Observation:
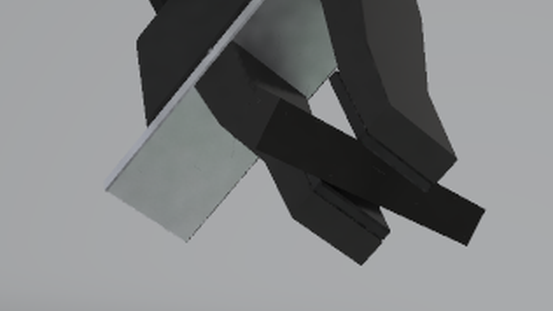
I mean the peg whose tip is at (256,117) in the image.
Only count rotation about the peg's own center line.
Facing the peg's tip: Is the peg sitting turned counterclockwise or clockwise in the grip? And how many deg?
Counterclockwise, 18°

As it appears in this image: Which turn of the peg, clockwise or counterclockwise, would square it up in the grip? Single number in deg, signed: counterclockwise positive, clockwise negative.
-18

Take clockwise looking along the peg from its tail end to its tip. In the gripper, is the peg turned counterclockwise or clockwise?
Clockwise
